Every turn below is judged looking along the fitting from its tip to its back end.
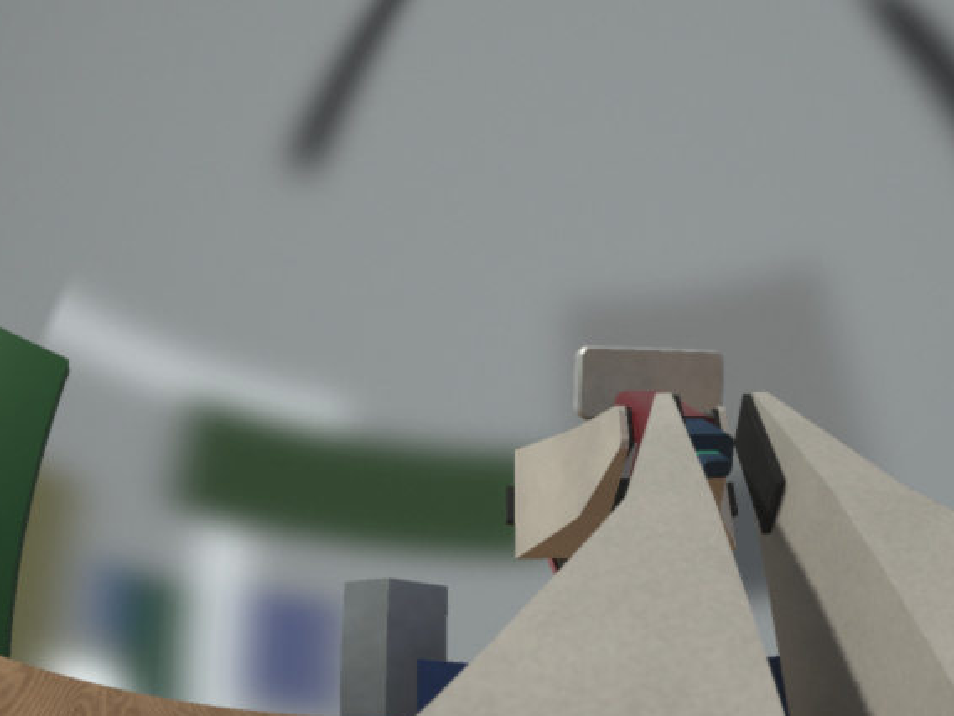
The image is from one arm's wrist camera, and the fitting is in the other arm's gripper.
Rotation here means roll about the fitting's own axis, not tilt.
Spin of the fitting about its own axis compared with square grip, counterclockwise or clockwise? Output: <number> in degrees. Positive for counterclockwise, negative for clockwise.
0
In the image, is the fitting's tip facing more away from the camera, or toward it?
Toward
